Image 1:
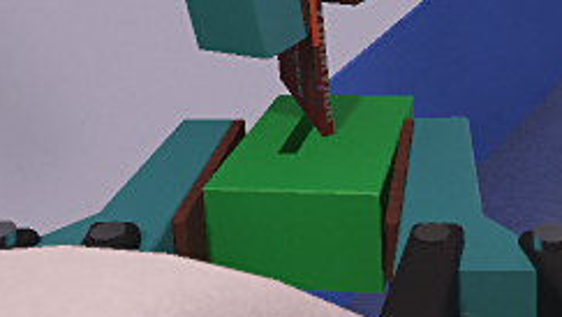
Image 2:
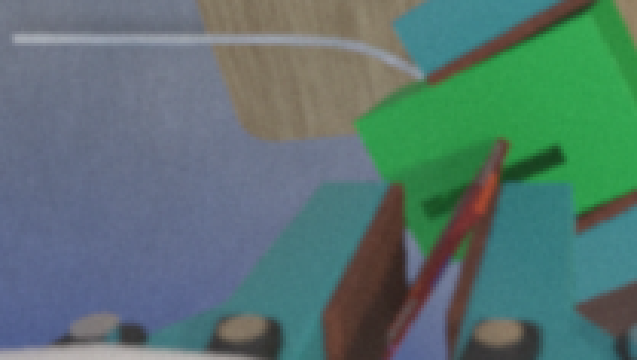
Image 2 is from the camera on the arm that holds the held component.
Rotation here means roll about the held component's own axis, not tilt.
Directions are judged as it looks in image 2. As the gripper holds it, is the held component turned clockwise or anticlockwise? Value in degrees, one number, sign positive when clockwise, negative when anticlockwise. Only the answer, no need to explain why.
31.7

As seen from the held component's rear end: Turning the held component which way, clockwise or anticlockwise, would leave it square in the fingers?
Anticlockwise

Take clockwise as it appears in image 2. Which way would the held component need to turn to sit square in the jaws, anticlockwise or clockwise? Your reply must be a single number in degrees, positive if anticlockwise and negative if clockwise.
31.7

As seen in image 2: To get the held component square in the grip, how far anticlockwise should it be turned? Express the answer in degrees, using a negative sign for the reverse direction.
31.7
